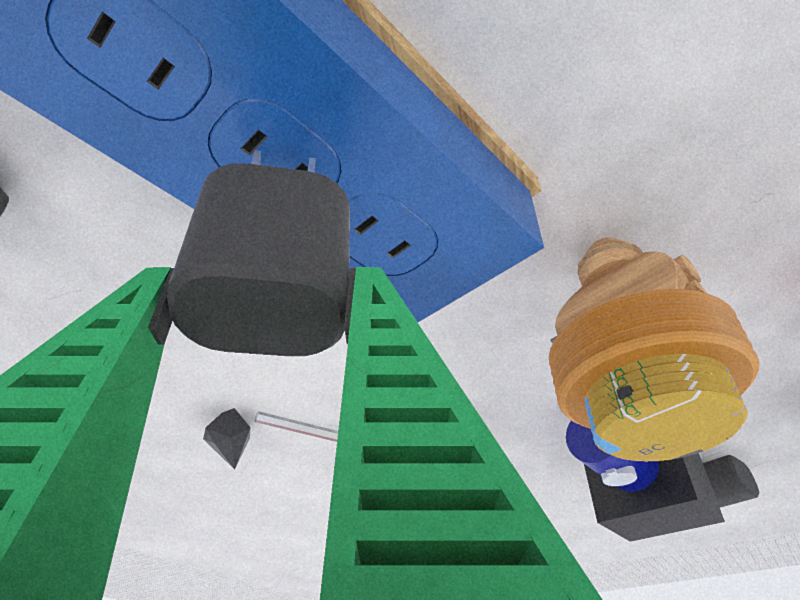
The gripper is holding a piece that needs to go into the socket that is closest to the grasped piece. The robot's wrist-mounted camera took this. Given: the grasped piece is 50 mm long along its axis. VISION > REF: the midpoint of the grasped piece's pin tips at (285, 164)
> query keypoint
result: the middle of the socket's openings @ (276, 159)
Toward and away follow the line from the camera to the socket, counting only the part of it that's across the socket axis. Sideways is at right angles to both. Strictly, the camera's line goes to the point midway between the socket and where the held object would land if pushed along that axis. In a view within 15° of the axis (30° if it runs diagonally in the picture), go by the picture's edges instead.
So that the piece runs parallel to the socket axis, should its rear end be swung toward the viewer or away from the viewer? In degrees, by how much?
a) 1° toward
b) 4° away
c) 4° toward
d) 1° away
b

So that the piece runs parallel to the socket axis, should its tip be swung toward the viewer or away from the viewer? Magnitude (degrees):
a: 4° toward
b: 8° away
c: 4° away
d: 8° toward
a

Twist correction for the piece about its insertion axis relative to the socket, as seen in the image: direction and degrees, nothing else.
clockwise 35°

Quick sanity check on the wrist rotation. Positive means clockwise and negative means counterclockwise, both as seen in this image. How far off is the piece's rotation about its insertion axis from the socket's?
-35°

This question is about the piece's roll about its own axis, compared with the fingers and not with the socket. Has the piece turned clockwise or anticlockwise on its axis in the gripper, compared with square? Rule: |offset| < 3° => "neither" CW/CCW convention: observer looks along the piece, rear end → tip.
clockwise

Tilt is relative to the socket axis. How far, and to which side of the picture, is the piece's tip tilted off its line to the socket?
2° to the left

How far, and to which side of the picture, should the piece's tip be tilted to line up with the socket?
2° to the right

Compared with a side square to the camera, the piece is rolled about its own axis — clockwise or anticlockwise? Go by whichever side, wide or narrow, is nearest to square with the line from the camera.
anticlockwise
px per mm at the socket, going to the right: 4.3
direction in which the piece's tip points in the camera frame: [-0.05, -0.73, 0.69]
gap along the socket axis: 2 mm
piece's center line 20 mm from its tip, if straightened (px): (272, 219)
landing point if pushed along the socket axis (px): (286, 159)
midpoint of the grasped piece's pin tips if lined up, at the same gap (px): (274, 164)
